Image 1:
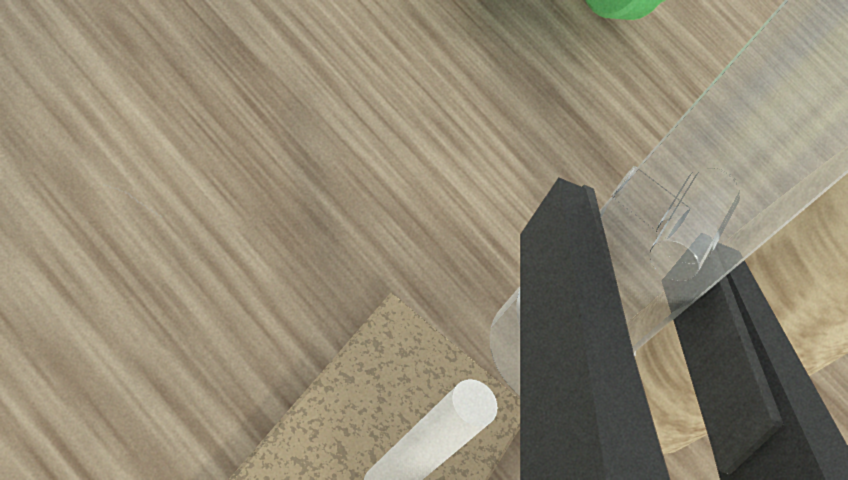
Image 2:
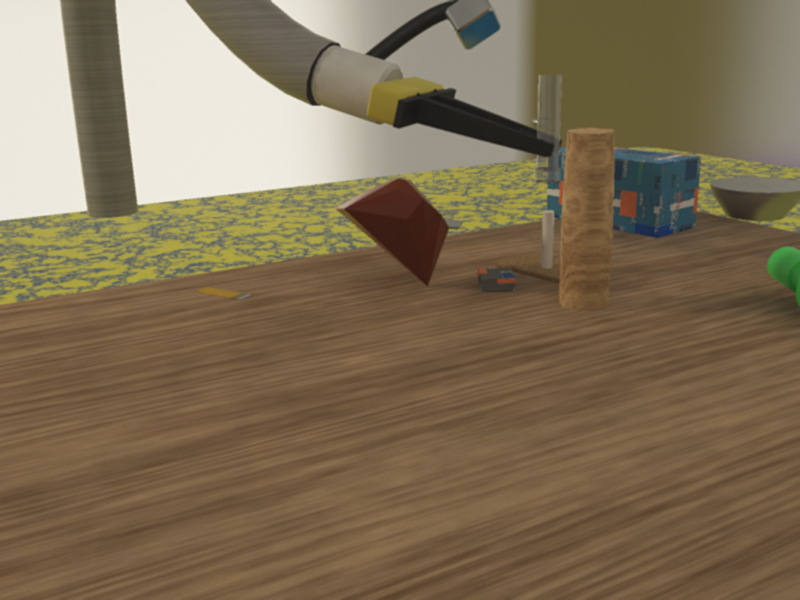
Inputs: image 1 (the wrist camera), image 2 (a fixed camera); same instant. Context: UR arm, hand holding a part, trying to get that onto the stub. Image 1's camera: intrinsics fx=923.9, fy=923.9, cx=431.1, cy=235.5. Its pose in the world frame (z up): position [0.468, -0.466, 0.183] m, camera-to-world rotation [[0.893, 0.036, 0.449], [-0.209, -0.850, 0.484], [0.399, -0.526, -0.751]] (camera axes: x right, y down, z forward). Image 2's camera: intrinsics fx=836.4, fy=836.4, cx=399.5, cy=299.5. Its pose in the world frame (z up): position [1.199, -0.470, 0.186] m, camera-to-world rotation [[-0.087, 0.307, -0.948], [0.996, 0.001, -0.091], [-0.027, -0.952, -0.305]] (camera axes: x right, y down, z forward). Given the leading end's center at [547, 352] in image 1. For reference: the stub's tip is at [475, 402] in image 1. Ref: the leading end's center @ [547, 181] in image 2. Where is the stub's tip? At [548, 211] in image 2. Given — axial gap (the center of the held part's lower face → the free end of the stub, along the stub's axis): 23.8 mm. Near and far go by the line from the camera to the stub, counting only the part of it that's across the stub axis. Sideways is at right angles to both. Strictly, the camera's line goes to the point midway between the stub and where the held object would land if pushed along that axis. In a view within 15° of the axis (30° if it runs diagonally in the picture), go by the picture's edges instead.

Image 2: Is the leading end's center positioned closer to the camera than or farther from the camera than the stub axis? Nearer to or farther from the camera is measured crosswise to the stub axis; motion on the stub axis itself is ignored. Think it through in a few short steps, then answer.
Image 2: leading end at [547, 181], stub at [548, 211]
Image 1: leading end at [547, 352], stub at [475, 402]
Let g be the gap along the axis, d the offset away from image 2's camera, and s the offset to the right in image 2
s ≈ -1.6 mm
In image 2 it looks 23.2 mm out along the axis: 0.98 g + 0.21 d = 23.2
In image 1 it looks 13.5 mm out along the axis: 0.58 g - 0.64 d + 0.5 s = 13.5
Solving: g = 23.8 mm, d = -0.7 mm
So: Closer

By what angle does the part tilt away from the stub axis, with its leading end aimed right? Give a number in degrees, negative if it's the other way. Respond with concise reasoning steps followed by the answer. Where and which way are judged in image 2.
Leading end at [547, 181]
50 mm back along its center line: [549, 115]
If it were straight, that would be at [548, 115]
The difference has a component of 0.2 px right
At about 1.34 px/mm, that's 0.2 / 1.34 = 0.1 mm
Its tail end leans asin(0.1 / 50) = 0° that way
So: 0

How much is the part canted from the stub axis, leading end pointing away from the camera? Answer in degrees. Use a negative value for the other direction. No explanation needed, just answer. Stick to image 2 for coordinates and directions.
-3

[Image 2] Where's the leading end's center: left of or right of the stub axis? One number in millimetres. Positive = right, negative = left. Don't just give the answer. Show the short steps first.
Leading end at [547, 181], stub at [548, 211]
Gap along the axis ≈ 23.8 mm
Pushed straight on, it lands at [546, 211]
Its miss has a component of 2.1 px left
Scale that way ≈ 1.3 px/mm
Offset = 2.1 / 1.3 = 1.6 mm
So: -1.6
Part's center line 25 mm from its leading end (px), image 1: [630, 270]
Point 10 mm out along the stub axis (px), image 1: [501, 379]
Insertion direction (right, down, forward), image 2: [0.03, 0.95, 0.31]
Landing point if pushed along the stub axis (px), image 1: [479, 411]

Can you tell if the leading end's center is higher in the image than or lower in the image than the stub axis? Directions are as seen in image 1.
Lower

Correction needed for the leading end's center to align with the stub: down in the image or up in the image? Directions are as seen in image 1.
Up
